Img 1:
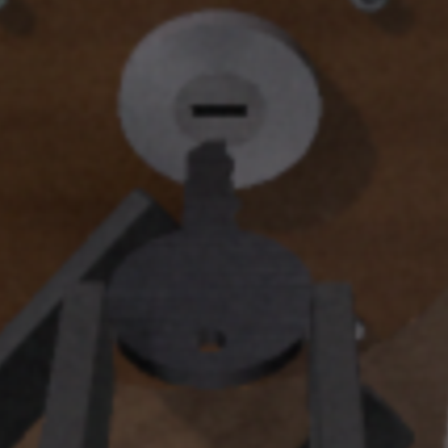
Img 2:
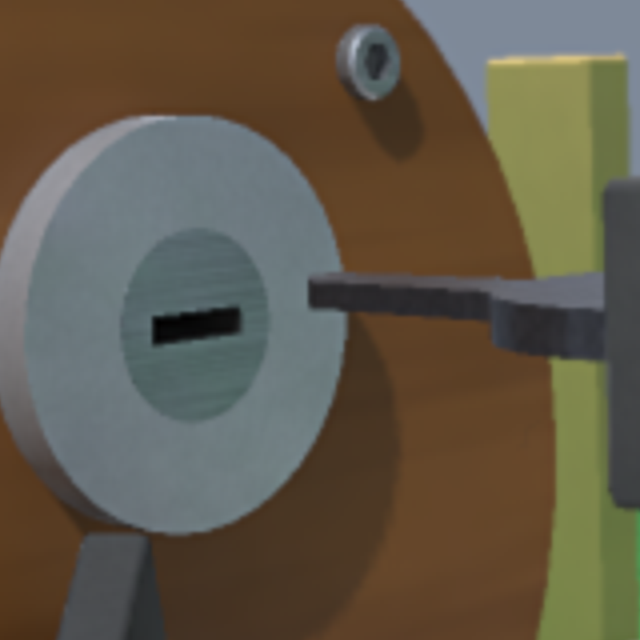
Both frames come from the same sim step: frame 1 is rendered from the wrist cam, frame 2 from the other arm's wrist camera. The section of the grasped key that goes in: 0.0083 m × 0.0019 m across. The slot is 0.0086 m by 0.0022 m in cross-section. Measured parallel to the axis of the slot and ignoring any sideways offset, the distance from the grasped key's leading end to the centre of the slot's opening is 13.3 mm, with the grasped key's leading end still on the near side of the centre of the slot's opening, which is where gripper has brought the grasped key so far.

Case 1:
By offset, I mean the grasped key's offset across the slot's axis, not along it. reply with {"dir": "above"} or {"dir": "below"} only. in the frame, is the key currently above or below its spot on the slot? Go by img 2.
{"dir": "above"}

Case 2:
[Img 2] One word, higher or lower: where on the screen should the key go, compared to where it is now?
lower

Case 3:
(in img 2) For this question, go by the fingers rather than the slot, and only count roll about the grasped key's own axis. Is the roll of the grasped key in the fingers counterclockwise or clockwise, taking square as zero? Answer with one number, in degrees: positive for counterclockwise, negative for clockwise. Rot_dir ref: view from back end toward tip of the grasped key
0

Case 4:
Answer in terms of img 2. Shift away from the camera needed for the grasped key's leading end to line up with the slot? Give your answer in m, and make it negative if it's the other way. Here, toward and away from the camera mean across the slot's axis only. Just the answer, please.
0.001

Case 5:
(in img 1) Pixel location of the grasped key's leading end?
(217, 144)

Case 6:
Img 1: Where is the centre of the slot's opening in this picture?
(219, 110)

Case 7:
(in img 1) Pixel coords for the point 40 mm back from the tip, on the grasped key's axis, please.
(209, 347)

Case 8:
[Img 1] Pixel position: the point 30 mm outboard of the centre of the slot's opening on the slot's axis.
(215, 239)

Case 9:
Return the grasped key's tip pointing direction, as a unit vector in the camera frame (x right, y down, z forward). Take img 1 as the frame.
[0.00, -0.61, 0.80]

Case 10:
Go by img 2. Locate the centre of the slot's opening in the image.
(197, 325)

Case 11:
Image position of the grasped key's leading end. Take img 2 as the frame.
(321, 287)

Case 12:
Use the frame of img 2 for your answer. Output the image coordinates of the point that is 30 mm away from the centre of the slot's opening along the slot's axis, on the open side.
(505, 350)

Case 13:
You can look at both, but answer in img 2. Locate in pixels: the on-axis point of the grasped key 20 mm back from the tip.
(542, 300)

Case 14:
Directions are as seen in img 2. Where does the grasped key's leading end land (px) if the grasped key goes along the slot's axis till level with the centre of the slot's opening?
(194, 279)

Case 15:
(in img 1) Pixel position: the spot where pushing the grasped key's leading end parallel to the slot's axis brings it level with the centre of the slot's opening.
(219, 92)
